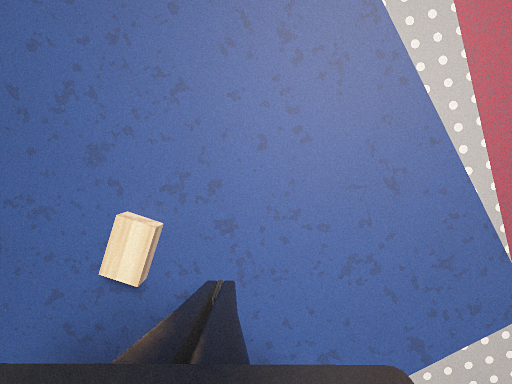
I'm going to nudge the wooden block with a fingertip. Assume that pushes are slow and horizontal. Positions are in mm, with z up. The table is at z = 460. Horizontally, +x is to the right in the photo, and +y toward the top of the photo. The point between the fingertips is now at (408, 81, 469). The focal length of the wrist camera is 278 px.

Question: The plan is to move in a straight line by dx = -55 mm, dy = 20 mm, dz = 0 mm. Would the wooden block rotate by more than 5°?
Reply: Yes

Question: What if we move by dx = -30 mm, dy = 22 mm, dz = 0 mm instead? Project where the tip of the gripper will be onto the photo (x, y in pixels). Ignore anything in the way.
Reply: (168, 253)

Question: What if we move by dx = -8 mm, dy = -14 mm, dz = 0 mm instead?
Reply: (206, 314)

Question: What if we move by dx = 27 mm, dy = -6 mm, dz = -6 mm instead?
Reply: (266, 297)
